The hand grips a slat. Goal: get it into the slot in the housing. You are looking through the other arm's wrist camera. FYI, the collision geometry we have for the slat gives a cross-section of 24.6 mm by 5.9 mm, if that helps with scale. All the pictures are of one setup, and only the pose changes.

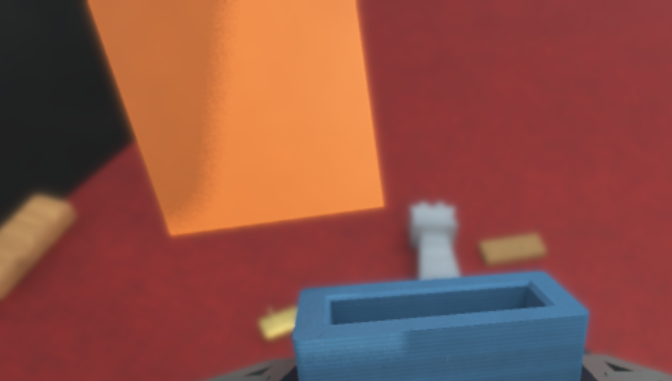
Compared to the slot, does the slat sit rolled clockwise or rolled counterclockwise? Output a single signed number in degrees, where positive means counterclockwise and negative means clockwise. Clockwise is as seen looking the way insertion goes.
1
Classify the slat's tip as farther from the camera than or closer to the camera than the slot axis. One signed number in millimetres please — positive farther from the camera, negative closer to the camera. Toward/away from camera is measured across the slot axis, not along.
6.0

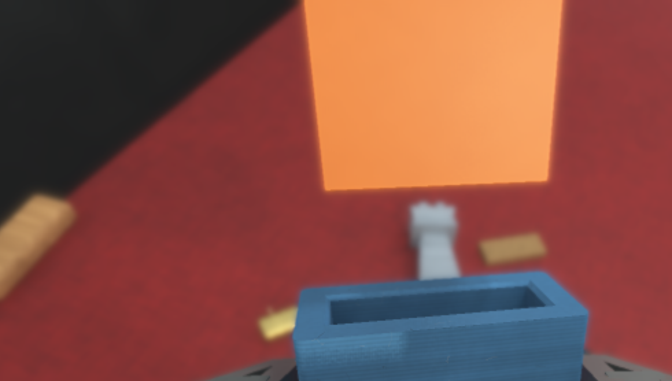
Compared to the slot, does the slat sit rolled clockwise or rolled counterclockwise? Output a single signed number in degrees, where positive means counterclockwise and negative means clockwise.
0
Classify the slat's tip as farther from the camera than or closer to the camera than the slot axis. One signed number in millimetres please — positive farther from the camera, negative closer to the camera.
0.0

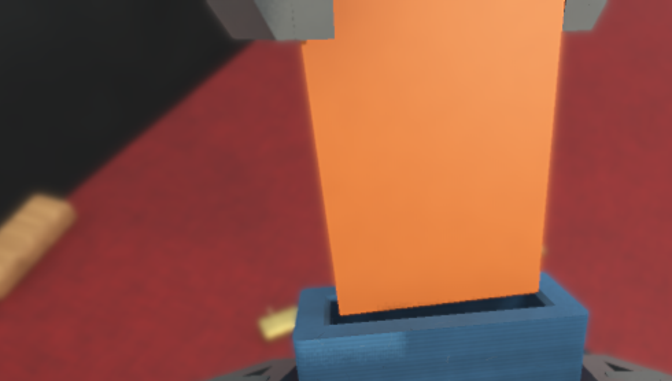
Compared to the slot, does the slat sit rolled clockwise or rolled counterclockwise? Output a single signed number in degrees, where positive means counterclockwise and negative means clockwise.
1
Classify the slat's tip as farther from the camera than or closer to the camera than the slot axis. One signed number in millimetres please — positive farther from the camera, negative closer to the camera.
0.4

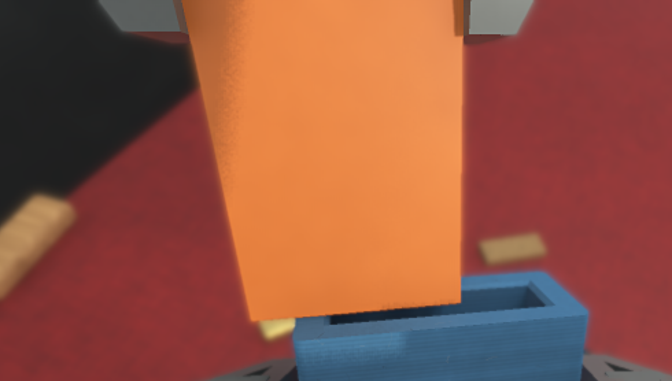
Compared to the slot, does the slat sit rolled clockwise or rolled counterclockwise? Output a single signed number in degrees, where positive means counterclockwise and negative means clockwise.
0
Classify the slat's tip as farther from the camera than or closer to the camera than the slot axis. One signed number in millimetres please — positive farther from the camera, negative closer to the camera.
-0.5

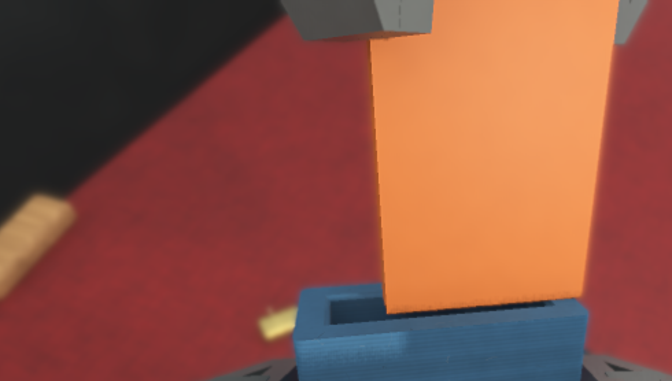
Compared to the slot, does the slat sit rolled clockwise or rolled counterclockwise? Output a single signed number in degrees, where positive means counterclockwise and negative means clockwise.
0
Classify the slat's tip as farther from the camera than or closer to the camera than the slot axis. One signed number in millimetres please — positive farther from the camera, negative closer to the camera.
0.7

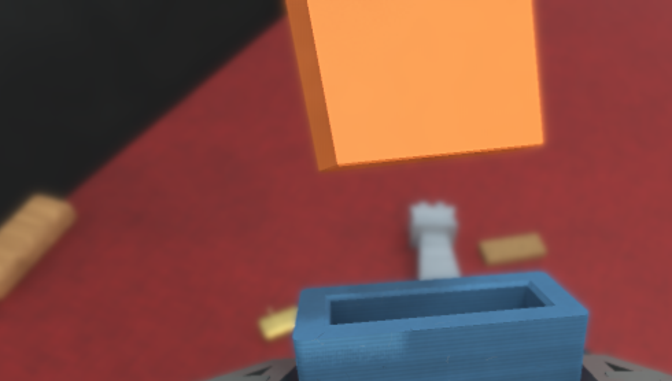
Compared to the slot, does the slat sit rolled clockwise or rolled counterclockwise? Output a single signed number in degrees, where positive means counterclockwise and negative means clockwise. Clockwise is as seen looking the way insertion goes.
21
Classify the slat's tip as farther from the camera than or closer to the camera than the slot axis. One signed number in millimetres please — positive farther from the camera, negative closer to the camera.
-2.4

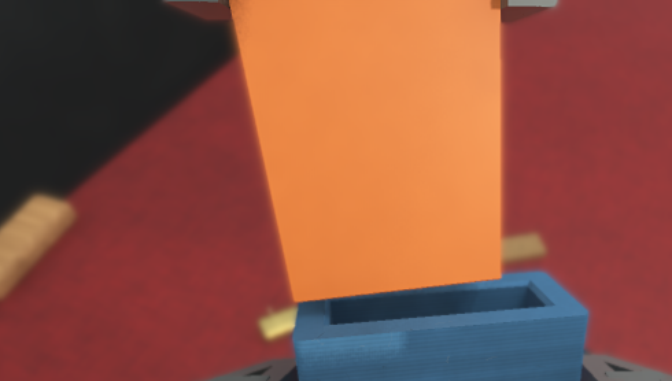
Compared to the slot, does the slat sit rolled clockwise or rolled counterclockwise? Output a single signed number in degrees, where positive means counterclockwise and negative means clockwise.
-2
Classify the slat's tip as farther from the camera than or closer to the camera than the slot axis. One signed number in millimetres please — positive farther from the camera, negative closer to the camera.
-0.2

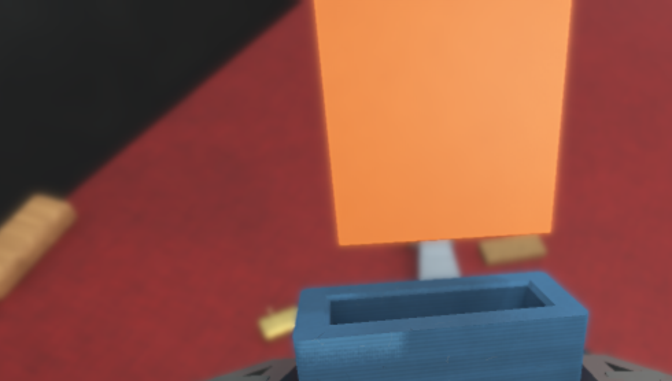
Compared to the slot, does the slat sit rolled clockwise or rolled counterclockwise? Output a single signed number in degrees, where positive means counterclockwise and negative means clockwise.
0
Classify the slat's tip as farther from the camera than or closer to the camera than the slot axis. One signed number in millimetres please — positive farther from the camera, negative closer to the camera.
0.0
